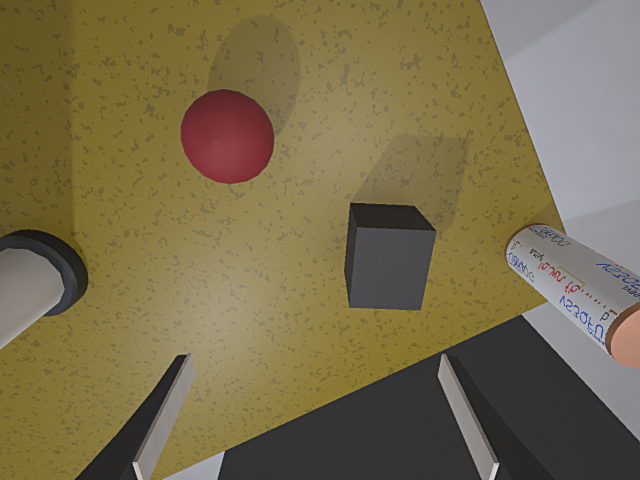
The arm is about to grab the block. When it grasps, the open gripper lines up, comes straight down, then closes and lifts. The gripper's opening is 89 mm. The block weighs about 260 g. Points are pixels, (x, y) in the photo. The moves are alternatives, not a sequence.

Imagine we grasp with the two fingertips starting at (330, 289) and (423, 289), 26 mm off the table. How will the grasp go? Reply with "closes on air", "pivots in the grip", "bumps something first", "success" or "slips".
slips

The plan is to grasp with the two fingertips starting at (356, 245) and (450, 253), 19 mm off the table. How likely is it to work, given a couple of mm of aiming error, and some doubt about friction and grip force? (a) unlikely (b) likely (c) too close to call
a

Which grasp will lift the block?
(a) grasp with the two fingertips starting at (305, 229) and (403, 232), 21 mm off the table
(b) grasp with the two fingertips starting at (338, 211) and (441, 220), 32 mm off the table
(b)

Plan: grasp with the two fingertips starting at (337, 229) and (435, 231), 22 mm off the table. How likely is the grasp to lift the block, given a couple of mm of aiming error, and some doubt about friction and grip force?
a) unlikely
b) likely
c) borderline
b

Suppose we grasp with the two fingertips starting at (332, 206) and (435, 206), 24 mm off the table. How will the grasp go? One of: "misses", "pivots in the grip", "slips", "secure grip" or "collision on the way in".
slips

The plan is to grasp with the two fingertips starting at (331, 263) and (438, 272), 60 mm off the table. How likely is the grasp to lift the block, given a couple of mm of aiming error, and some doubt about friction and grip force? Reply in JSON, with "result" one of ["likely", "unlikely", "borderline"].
{"result": "likely"}
